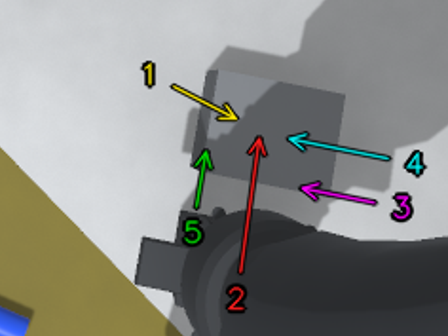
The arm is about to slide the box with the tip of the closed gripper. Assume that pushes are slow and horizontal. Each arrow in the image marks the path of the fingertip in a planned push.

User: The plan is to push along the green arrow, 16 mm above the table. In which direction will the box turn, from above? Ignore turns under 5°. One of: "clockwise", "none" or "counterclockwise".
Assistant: clockwise

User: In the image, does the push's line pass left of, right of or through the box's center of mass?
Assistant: Left of it

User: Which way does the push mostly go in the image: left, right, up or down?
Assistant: up

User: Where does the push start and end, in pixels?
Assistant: From (196, 207) to (205, 152)
